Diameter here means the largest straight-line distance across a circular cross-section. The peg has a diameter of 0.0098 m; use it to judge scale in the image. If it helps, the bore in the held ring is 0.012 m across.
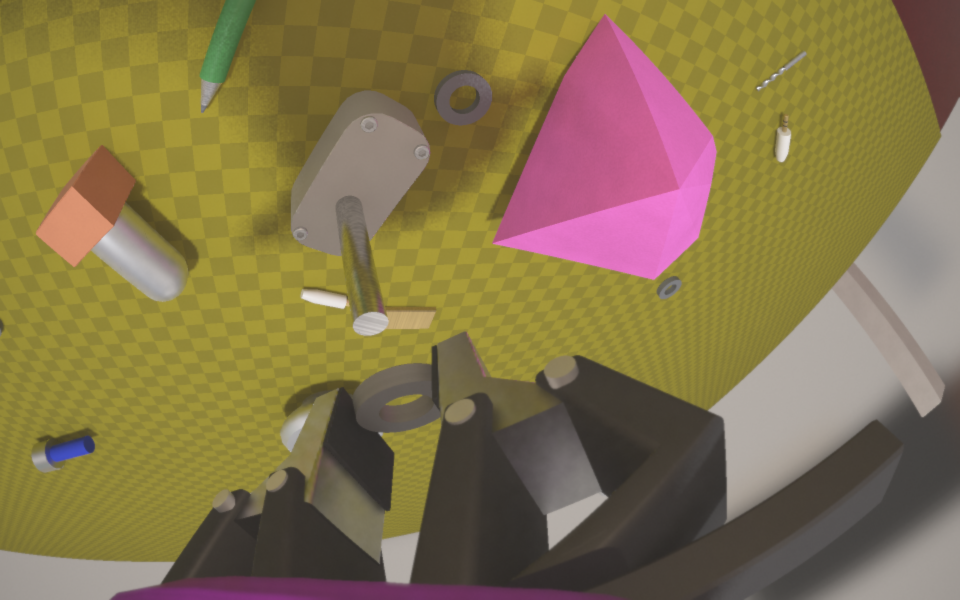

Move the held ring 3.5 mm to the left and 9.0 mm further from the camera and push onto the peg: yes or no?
Yes. It's already straight, so go ahead.
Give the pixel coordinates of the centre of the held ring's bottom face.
(401, 391)
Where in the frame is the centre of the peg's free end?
(370, 324)
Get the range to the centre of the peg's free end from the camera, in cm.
11.5 cm
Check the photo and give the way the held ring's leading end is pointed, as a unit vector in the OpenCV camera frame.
[-0.33, -0.74, 0.59]
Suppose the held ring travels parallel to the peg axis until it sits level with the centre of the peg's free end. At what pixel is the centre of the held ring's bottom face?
(378, 299)
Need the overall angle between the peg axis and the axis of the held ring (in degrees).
0 deg
